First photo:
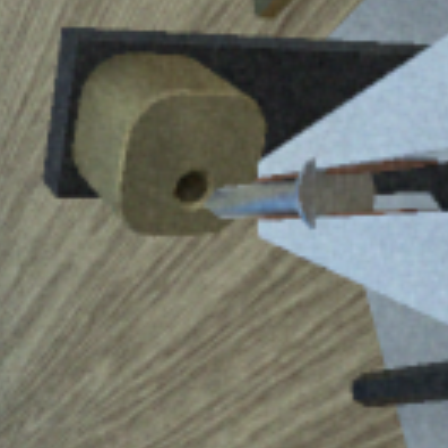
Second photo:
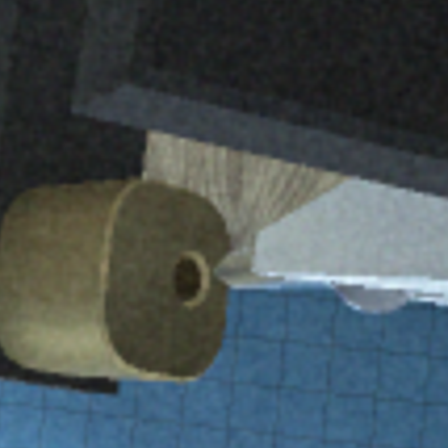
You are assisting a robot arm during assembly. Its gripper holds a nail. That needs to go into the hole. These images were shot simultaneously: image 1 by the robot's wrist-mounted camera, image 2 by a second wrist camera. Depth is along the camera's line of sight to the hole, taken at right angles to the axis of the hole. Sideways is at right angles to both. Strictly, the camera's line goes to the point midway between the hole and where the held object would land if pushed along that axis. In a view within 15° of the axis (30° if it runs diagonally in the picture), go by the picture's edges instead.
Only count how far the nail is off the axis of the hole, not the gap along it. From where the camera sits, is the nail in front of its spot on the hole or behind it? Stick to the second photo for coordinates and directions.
behind
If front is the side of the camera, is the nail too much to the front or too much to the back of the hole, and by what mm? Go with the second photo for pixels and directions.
Too much to the back, 2 mm.
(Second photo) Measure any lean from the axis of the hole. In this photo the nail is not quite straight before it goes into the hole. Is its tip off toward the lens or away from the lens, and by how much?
Away from the lens, 26°
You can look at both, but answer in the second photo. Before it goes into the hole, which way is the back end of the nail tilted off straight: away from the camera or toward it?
The back end is tilted 26° toward the camera.
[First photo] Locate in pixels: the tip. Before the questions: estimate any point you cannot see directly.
x=205, y=204
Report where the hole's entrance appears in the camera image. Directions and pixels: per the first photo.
x=193, y=189
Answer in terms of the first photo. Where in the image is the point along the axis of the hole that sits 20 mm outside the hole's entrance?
x=247, y=239
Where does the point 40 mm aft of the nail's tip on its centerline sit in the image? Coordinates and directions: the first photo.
x=328, y=194
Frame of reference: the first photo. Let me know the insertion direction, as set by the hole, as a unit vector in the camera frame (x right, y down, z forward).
[-0.32, -0.44, 0.84]
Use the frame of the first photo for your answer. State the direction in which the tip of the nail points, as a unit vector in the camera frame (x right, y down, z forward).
[-0.28, 0.01, 0.96]
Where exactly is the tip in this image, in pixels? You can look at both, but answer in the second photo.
x=215, y=271
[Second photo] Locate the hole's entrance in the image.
x=191, y=279
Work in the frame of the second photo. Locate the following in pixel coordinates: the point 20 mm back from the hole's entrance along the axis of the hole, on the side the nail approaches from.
x=309, y=277
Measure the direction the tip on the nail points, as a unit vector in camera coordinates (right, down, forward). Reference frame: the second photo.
[-0.28, 0.01, 0.96]
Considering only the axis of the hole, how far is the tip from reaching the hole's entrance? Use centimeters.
0.3 cm
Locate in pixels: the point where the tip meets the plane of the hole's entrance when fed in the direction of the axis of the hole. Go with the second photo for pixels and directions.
x=200, y=272
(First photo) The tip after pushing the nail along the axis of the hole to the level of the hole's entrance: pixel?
x=198, y=198
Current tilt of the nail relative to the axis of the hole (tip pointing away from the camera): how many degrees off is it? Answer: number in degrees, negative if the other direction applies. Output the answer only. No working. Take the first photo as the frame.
19
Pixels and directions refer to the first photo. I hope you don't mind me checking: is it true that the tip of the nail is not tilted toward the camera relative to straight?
Yes
